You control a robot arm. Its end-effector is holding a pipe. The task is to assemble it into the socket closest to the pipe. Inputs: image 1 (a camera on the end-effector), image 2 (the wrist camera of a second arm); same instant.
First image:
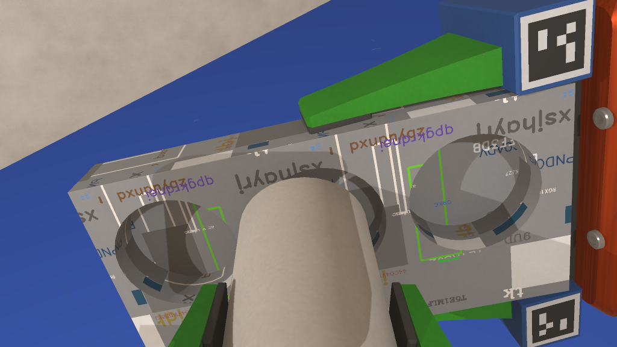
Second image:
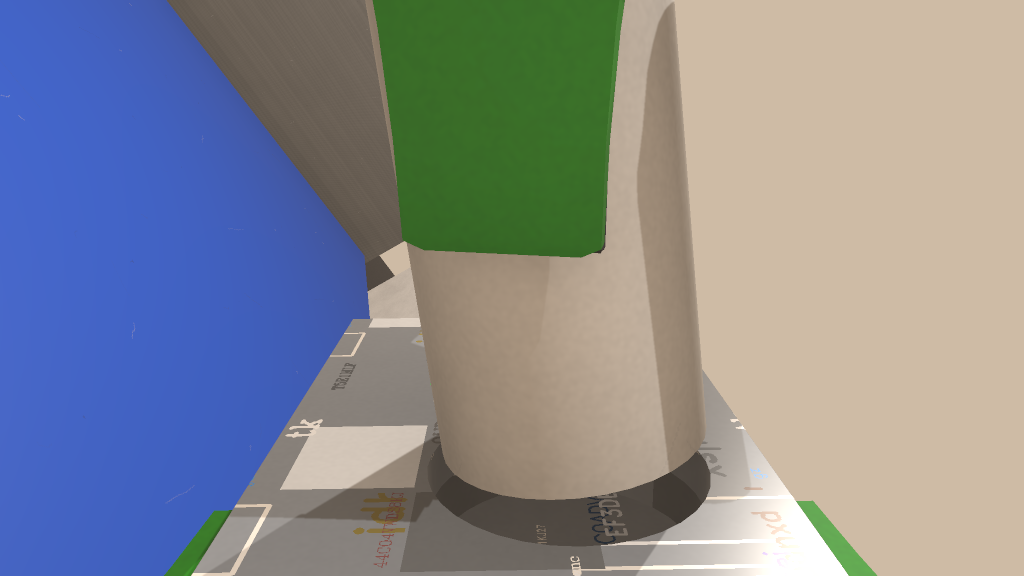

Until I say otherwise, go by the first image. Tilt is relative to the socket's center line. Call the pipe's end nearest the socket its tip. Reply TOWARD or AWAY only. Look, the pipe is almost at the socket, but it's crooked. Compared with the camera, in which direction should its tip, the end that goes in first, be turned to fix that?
AWAY

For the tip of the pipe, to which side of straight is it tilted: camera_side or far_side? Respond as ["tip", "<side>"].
["tip", "camera_side"]

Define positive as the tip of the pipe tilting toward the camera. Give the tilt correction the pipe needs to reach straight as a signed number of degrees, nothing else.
-6.8

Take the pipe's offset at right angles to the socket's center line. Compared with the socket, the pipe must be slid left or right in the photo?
Right

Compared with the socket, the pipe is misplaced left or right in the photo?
Left

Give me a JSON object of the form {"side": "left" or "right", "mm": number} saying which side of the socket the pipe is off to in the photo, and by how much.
{"side": "left", "mm": 4.7}
